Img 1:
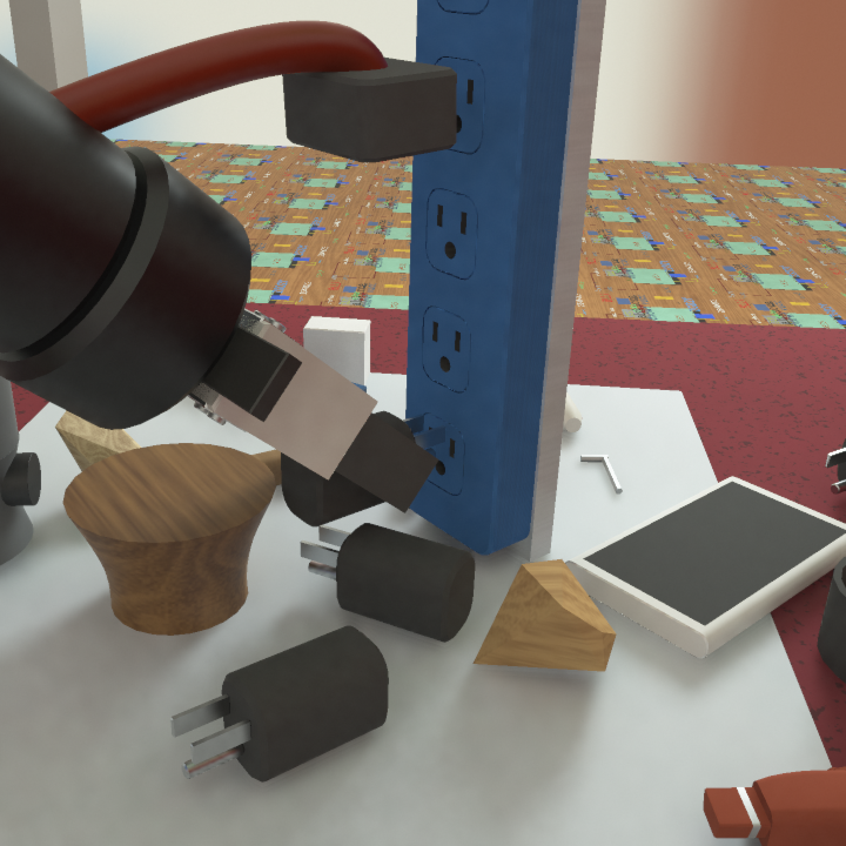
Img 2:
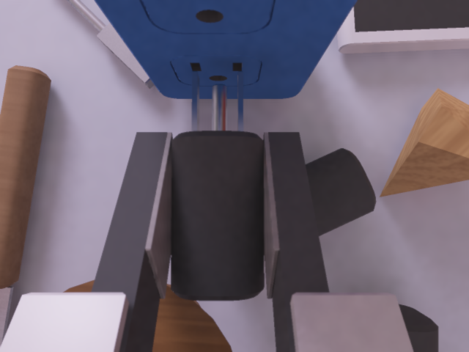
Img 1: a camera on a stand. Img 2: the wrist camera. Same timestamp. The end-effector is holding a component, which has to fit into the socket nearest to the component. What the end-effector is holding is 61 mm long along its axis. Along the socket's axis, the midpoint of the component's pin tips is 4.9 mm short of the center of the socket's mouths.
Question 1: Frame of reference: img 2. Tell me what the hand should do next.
Shift the component 8.0 mm away from the viewer. Then guide it straight in.

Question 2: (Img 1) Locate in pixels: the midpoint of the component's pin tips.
(433, 439)

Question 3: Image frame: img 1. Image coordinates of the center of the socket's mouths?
(440, 454)

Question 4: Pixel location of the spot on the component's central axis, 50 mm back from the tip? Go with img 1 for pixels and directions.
(324, 475)

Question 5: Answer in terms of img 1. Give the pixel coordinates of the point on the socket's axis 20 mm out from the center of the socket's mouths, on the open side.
(400, 468)

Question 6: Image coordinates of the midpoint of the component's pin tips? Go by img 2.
(218, 79)

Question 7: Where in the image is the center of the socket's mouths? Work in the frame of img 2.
(217, 72)

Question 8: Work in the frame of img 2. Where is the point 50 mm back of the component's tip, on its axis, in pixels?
(218, 249)

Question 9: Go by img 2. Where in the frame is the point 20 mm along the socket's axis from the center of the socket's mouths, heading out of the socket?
(217, 134)

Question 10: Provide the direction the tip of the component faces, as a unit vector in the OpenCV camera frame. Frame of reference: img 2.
[0.00, -1.00, 0.06]

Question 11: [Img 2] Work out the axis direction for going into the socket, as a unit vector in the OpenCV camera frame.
[0.00, -1.00, 0.06]

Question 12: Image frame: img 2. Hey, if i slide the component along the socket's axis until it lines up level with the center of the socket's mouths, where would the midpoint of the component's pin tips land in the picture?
(218, 63)

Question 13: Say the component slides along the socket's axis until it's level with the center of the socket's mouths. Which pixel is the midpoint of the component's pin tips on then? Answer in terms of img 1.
(443, 436)

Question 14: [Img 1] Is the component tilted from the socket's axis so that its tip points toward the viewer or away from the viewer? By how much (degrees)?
0°
